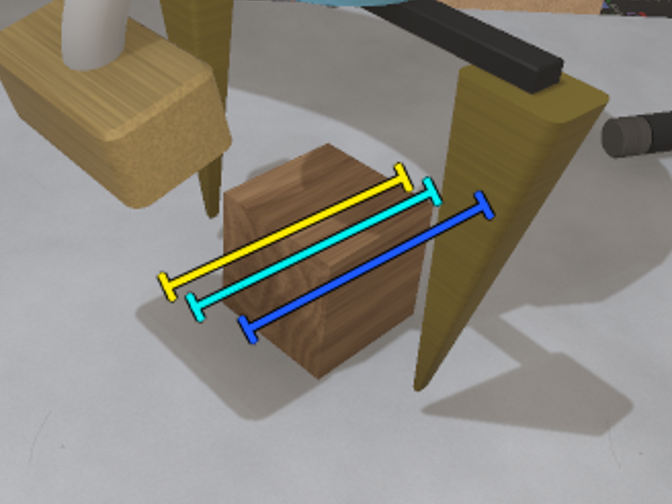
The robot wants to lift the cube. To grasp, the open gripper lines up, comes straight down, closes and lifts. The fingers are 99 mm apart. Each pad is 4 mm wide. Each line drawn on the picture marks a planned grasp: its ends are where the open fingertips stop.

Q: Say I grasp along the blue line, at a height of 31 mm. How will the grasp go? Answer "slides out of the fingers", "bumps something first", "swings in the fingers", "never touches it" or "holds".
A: holds
